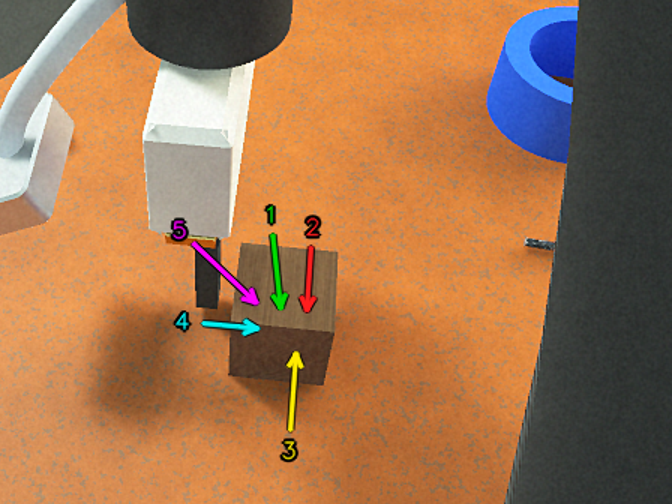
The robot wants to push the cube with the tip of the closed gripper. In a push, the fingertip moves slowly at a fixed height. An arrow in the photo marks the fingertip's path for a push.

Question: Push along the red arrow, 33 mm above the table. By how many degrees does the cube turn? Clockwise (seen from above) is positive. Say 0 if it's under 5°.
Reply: 21
